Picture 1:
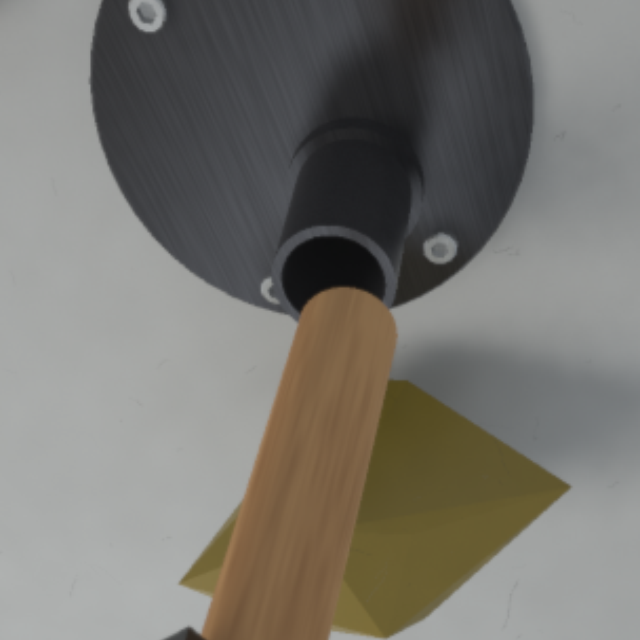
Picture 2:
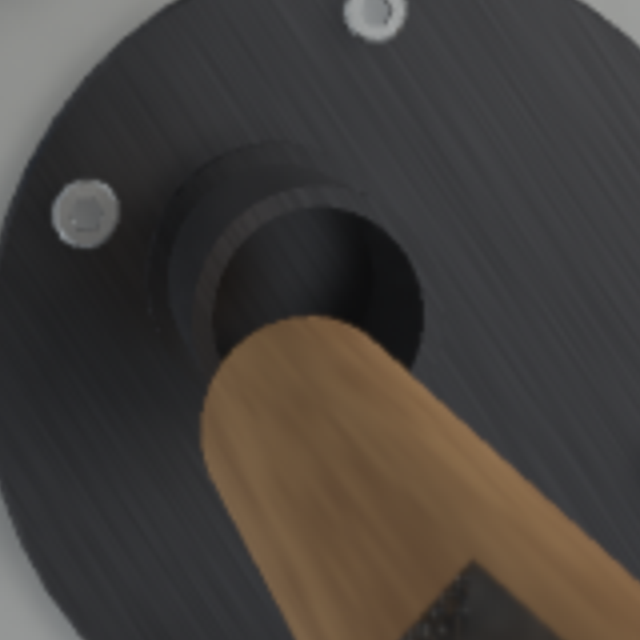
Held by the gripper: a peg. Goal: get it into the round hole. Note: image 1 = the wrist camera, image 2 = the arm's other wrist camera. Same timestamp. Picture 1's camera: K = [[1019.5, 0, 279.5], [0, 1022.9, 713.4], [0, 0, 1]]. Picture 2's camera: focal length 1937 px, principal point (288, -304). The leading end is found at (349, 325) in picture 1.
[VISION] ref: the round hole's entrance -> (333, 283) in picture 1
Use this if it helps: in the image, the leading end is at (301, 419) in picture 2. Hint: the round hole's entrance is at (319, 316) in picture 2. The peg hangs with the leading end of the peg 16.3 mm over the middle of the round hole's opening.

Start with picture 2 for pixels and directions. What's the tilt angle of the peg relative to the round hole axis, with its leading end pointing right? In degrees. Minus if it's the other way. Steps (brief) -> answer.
Leading end at (301, 419)
30 mm back along its center line: (387, 530)
If it were straight, that would be at (369, 513)
The difference has a component of 17.3 px right
At about 14.95 px/mm, that's 17.3 / 14.95 = 1.2 mm
Its back end leans asin(1.2 / 30) = 2° that way, so its leading end points left
Final answer: -2

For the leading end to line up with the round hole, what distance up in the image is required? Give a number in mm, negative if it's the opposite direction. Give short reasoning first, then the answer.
Leading end at (301, 419), round hole at (319, 316)
Gap along the axis ≈ 16.3 mm
Pushed straight in, it lands at (273, 382)
Its miss has a component of 64.3 px down in the image
Scale that way ≈ 11.62 px/mm
Offset = 64.3 / 11.62 = 5.5 mm
Final answer: 5.5

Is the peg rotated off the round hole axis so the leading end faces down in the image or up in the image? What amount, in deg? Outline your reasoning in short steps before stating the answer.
Leading end at (301, 419)
30 mm back along its center line: (387, 530)
If it were straight, that would be at (369, 513)
The difference has a component of 17.6 px down in the image
At about 16.03 px/mm, that's 17.6 / 16.03 = 1.1 mm
Its back end leans asin(1.1 / 30) = 2° that way, so its leading end points up in the image
Final answer: 2° up
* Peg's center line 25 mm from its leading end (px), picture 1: (322, 425)
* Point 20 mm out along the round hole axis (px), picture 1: (315, 358)
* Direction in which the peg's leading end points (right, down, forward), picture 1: [0.21, -0.83, 0.53]
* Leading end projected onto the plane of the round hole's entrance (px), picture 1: (362, 264)

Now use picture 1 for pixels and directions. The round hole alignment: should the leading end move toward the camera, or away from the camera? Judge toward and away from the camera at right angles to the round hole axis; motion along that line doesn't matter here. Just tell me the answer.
Away
